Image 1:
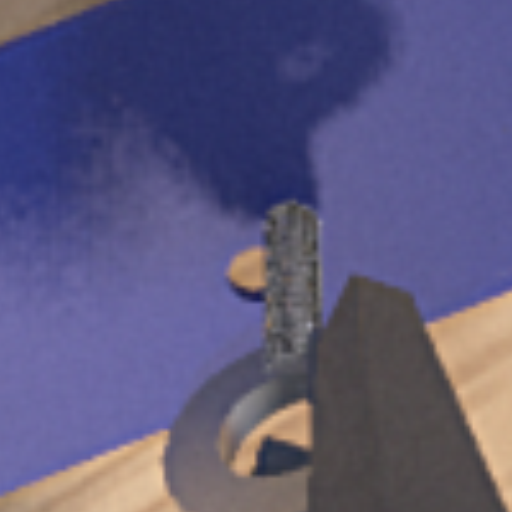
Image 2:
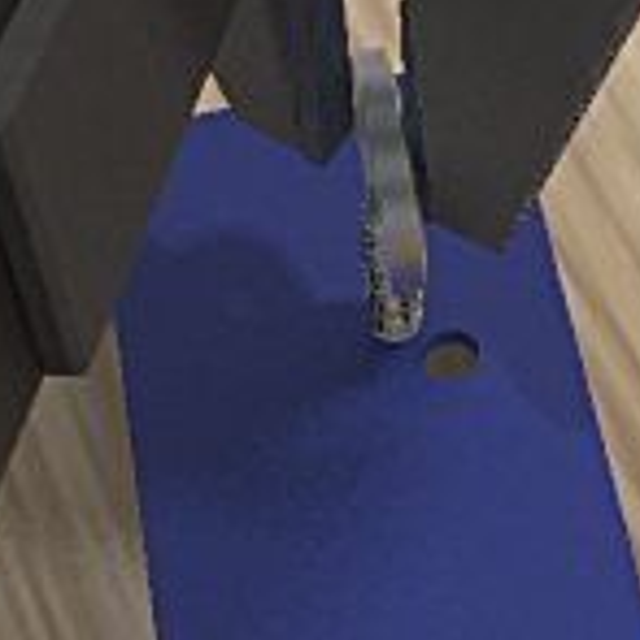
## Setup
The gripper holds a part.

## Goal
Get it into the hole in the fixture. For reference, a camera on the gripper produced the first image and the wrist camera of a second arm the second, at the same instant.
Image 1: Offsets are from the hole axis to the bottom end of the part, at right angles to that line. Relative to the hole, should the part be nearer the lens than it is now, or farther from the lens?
Farther
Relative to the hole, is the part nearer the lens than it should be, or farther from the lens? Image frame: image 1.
Nearer
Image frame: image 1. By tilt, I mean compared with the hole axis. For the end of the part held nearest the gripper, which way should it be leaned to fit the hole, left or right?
right
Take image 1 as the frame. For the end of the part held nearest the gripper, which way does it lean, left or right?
left
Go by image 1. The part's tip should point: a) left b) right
a
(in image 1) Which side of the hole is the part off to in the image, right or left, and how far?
Right, 3.9 mm
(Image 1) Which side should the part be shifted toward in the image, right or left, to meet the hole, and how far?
Left, 3.9 mm
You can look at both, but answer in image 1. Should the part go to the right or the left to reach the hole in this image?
The left
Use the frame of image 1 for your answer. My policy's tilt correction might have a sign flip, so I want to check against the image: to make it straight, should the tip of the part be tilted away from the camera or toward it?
The tip should be tilted away from the camera.
